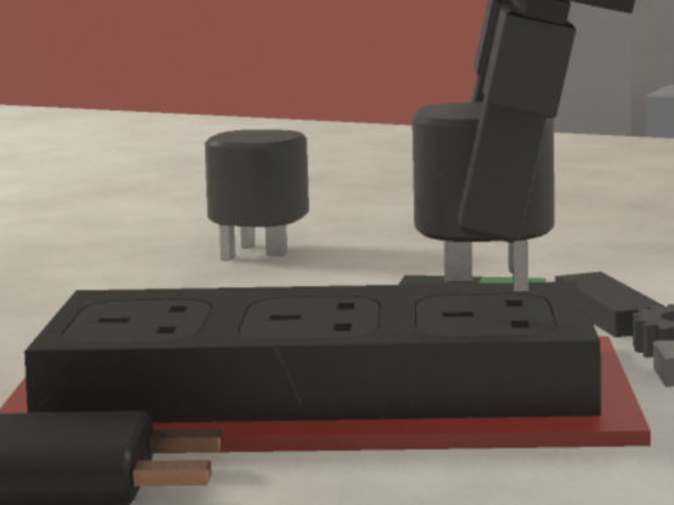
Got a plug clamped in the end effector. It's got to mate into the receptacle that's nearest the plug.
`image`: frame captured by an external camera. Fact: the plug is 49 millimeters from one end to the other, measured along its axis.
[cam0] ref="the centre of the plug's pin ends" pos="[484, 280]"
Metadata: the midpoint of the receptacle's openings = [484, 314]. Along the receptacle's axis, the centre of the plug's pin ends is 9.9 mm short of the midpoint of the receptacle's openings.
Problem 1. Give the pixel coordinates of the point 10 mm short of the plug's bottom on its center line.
[484, 246]
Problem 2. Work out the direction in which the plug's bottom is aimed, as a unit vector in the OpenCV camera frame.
[0.02, 0.99, 0.11]
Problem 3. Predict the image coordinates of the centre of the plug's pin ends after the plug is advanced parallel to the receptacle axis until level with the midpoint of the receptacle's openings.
[485, 314]
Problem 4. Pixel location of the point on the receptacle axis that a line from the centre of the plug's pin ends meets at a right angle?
[483, 280]
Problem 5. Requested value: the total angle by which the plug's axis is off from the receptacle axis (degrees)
0.0
